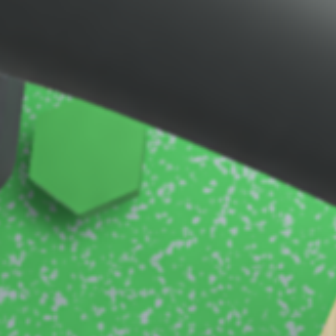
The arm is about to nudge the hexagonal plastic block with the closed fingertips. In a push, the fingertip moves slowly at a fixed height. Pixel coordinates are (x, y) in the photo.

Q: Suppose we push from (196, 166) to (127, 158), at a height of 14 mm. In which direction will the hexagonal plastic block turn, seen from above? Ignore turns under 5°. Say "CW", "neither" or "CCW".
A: neither
